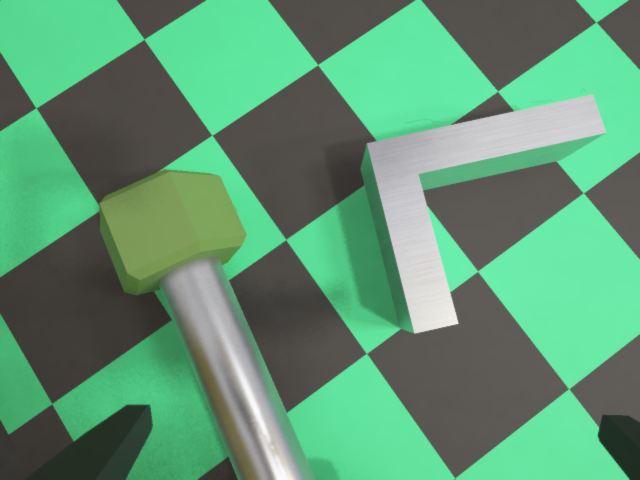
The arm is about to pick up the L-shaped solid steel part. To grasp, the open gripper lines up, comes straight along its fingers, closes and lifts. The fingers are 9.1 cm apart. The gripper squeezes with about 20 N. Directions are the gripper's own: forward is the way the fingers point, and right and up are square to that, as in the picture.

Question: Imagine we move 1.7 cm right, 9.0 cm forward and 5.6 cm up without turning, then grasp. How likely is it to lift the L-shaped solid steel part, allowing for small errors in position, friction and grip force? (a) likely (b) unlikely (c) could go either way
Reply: b
